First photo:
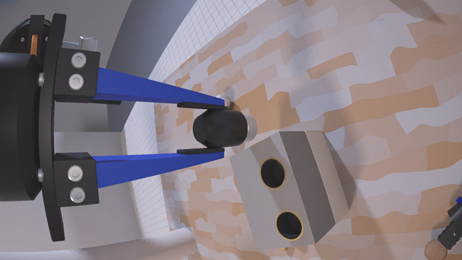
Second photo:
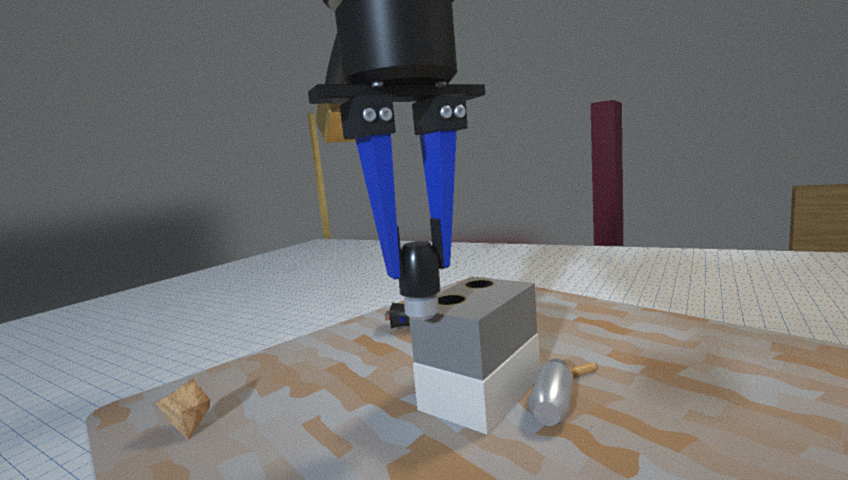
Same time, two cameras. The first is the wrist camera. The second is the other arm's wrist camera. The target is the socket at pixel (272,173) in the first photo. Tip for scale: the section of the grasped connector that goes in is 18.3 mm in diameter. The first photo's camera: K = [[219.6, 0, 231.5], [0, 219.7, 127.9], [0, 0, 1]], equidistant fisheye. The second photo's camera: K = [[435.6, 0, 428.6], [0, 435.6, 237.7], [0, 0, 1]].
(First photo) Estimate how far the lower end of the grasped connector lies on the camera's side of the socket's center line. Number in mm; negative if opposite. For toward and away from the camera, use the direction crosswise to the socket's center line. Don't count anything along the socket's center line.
-14

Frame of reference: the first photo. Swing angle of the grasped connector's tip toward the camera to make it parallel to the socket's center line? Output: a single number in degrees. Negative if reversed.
+0.3
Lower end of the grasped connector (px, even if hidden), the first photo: (249,127)
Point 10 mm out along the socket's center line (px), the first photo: (262,176)
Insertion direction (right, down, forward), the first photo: [0.72, 0.01, 0.69]
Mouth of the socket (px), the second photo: (450,299)
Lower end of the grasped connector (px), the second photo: (422,316)
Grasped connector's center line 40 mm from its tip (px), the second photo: (416,244)
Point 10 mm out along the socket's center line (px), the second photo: (448,284)
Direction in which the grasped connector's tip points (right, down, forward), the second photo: [0.07, 0.98, 0.16]
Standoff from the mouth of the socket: 2 mm
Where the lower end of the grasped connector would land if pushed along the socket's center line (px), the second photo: (422,319)
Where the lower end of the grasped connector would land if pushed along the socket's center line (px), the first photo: (251,127)
